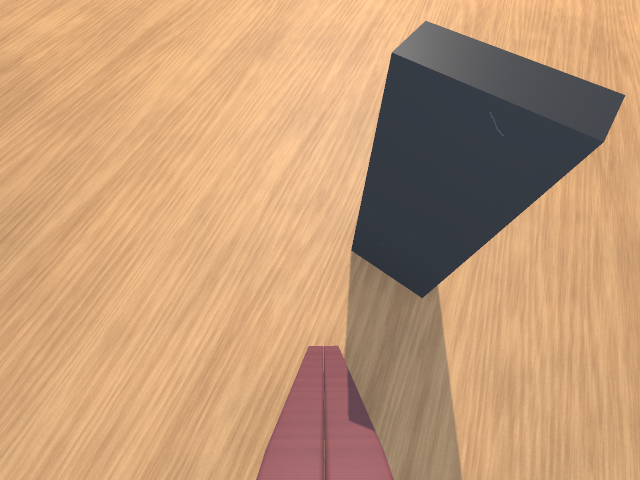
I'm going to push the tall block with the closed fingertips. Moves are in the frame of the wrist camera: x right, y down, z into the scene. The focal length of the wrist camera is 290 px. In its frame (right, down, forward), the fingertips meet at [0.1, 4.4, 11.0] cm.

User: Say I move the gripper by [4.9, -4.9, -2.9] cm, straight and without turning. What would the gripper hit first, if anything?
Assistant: The tall block

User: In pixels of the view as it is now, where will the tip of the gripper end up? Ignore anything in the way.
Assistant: [499, 220]

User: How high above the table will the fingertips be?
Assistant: 5.2 cm
